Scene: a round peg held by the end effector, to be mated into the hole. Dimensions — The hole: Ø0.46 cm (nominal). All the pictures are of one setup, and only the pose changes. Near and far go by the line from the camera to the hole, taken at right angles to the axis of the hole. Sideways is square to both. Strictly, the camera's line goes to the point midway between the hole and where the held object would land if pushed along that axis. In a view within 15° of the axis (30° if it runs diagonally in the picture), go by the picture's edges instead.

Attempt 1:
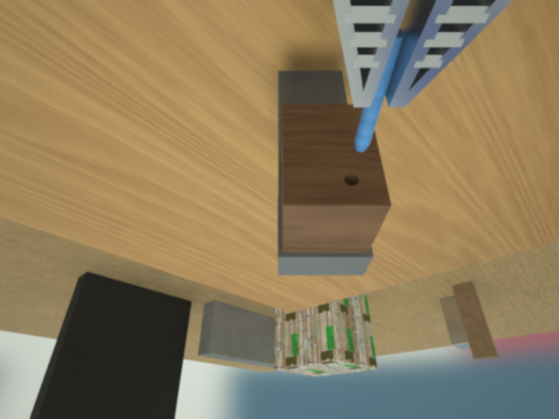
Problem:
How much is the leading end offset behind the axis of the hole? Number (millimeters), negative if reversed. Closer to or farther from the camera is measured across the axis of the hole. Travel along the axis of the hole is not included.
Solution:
0.0
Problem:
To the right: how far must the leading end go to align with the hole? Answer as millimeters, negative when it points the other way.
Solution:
0.0
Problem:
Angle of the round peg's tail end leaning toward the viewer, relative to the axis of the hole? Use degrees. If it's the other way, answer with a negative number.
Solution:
0
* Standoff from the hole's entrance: 14.2 mm

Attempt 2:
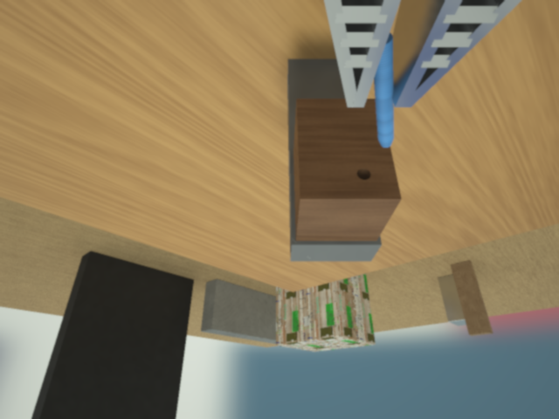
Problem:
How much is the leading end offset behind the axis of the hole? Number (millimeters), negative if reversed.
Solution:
-2.3
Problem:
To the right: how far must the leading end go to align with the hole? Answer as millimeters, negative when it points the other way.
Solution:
-2.9
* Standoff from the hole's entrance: 18.9 mm

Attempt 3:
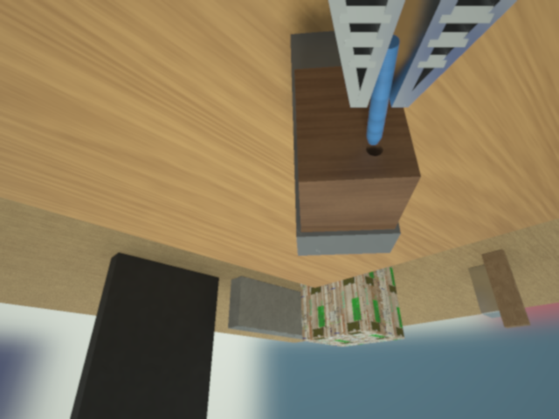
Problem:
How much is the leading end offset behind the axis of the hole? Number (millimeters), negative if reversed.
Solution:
2.8
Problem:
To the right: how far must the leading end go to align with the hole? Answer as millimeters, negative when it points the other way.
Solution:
0.9
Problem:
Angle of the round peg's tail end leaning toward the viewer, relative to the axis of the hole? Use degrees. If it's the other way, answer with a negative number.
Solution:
6
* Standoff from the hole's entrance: 0.3 mm

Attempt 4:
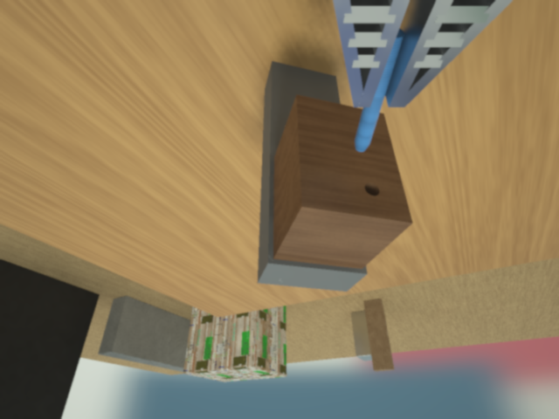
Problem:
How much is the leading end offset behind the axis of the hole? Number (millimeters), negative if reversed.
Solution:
3.2
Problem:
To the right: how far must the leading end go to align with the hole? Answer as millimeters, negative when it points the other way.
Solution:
9.3
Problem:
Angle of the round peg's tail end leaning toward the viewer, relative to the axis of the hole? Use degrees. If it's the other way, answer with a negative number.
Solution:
9
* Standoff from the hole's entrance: 7.4 mm

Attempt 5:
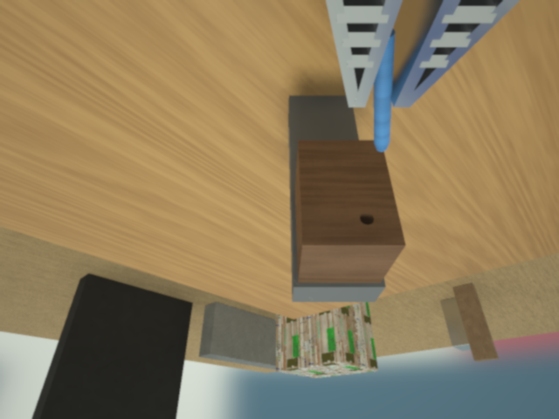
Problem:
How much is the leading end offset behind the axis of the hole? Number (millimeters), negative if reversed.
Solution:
6.4
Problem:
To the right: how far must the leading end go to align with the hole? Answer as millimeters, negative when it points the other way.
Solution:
3.4
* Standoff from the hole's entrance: 25.6 mm

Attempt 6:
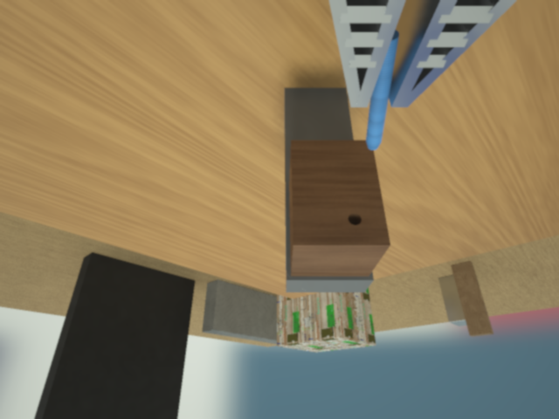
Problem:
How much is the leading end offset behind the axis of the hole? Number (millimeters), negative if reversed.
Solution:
6.6
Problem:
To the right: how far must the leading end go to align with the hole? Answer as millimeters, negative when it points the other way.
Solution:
2.7
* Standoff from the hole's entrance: 29.9 mm

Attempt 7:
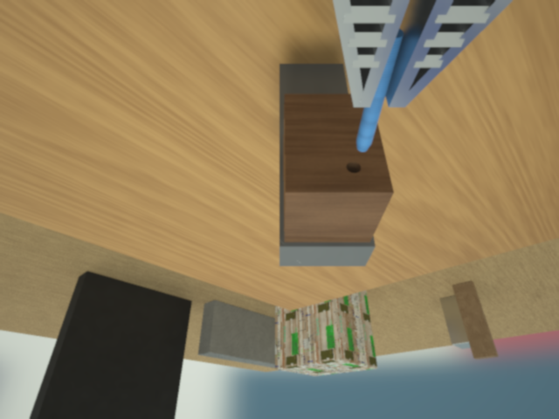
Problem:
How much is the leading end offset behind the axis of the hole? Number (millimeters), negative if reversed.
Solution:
-3.1
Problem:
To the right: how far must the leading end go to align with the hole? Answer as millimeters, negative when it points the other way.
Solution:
-0.9
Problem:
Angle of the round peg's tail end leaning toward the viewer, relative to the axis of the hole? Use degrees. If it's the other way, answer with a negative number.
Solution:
0
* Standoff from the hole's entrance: 11.9 mm

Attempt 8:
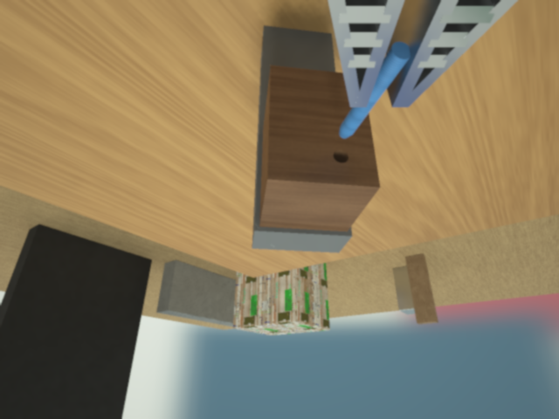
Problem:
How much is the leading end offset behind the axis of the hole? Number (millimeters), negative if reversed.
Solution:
3.5
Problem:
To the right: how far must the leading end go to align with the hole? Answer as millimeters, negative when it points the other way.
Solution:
1.9
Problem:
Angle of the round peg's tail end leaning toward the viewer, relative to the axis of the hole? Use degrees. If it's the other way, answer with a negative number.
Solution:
8
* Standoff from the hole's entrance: 5.4 mm
